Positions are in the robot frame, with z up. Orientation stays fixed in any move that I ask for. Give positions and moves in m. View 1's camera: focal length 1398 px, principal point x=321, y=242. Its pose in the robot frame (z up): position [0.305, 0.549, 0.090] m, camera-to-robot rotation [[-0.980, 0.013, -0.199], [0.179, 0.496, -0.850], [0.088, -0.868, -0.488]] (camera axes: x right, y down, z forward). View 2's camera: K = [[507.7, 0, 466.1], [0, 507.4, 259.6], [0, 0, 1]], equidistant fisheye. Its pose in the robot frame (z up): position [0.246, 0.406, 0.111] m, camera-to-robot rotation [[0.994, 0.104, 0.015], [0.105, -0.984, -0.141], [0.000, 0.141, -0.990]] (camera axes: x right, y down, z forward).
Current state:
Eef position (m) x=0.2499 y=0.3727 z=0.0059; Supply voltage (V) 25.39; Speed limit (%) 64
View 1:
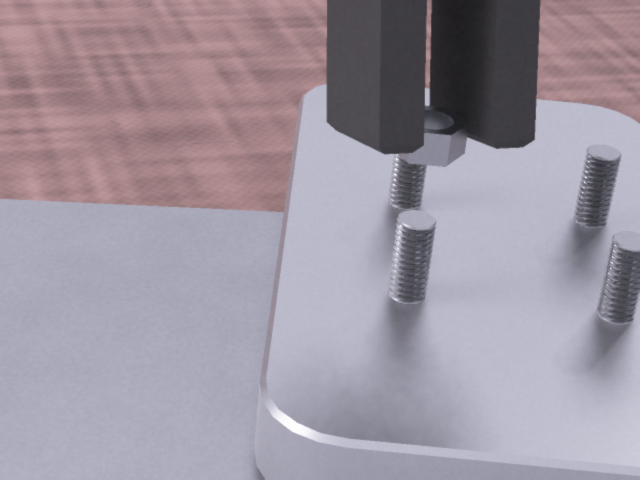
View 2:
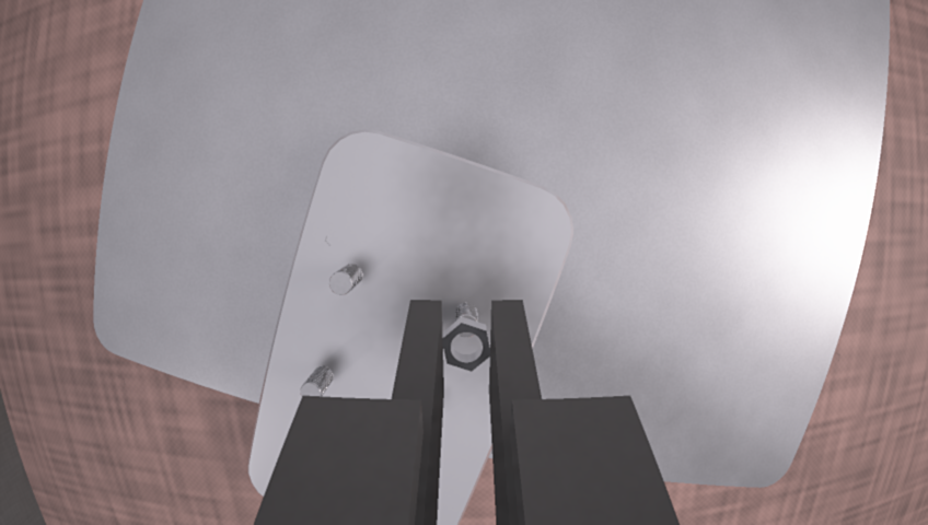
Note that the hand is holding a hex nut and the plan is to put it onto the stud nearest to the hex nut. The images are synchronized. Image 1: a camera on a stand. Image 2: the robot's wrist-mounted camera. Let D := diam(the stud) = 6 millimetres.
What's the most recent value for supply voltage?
25.39 V
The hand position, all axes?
x=0.2499 y=0.3727 z=0.0059
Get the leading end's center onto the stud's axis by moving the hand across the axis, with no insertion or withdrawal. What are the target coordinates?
x=0.2499 y=0.3728 z=0.0059
